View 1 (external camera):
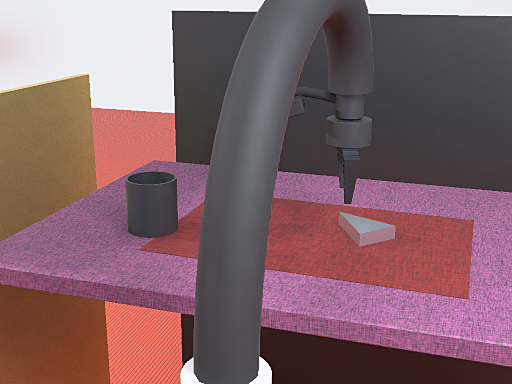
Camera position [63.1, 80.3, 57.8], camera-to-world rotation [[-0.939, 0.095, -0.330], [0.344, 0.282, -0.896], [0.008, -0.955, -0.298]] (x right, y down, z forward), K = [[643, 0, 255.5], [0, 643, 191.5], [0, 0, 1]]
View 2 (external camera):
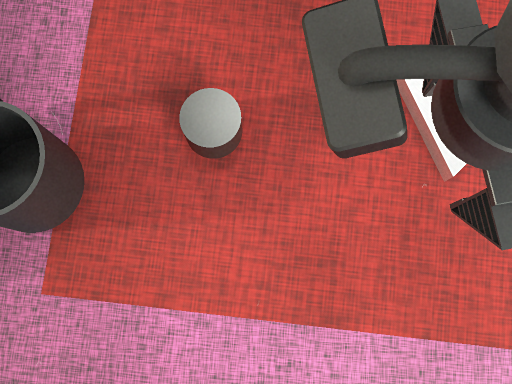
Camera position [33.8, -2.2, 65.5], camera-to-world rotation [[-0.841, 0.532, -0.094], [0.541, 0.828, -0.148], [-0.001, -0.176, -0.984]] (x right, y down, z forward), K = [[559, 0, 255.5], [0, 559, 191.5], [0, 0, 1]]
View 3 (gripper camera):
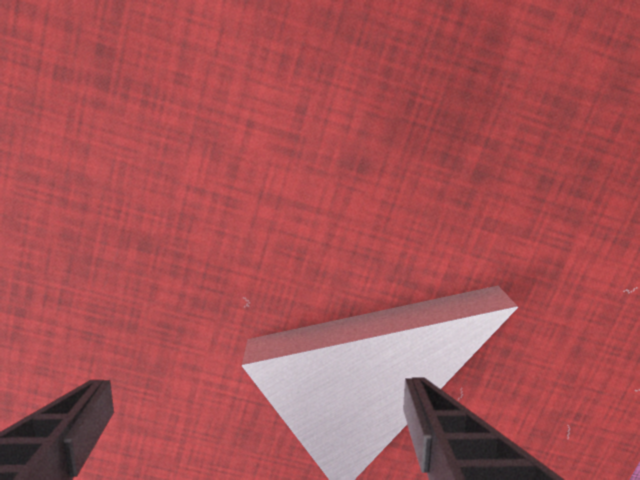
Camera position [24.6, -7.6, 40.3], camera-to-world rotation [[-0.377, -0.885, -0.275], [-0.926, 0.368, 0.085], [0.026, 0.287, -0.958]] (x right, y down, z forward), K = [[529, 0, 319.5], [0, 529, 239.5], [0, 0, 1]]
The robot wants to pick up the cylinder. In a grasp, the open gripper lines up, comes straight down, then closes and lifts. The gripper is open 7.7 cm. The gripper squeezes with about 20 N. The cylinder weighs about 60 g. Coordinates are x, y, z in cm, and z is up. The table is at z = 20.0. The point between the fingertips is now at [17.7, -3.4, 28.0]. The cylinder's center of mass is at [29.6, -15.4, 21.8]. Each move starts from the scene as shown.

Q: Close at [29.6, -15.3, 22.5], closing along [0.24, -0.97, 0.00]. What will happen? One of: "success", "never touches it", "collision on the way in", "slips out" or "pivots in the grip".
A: success

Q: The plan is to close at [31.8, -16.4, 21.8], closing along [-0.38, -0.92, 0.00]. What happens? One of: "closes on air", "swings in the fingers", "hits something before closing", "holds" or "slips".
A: slips

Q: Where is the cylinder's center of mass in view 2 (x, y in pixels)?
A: [212, 124]

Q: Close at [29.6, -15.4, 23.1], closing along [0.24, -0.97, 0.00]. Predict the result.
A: It's held firmly, and lifts cleanly.

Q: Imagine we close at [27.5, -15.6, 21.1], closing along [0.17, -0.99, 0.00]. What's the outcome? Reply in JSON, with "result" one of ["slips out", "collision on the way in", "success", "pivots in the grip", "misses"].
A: {"result": "slips out"}

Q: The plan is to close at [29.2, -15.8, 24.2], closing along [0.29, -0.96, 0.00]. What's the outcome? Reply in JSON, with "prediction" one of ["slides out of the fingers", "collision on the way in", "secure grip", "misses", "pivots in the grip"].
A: {"prediction": "misses"}
